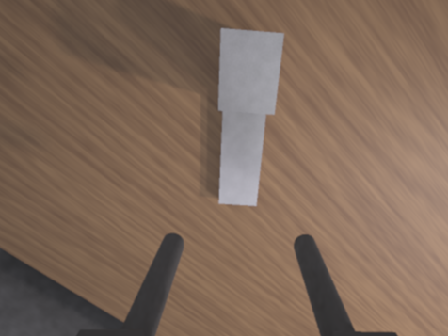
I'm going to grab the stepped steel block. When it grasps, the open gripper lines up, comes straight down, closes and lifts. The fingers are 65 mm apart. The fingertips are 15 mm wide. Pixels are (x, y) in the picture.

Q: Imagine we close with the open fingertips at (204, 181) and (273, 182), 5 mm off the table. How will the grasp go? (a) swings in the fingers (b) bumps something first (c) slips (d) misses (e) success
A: a
